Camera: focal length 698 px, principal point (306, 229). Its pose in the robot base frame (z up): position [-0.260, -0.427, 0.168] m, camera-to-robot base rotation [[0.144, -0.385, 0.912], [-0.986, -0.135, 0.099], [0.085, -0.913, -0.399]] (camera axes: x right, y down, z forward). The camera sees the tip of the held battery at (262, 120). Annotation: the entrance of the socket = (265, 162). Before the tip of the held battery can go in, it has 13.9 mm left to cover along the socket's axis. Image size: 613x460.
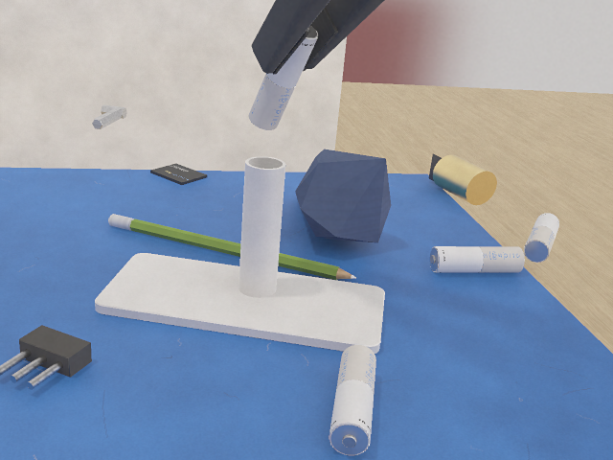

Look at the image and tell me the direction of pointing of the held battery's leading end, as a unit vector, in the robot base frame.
[0.27, 0.34, -0.90]

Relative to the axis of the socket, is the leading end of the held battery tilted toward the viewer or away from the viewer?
Away

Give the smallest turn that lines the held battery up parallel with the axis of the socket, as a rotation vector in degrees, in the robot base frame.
[-20, 16, 0]

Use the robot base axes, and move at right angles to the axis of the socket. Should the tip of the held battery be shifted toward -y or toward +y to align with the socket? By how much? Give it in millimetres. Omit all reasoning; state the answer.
-y, 6 mm

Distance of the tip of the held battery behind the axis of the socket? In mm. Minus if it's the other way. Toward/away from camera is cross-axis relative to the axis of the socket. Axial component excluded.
19

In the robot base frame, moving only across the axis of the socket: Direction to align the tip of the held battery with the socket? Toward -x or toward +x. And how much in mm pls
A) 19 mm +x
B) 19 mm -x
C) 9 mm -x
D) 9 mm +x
B

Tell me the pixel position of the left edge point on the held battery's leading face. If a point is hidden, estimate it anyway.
(248, 116)

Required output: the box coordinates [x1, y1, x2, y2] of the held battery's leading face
[248, 110, 277, 131]

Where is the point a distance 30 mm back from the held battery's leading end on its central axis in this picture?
(285, 67)

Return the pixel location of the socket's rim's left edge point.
(248, 161)

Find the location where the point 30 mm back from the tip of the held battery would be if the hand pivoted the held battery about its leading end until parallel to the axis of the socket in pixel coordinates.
(266, 55)

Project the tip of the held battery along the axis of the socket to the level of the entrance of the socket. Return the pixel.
(261, 149)
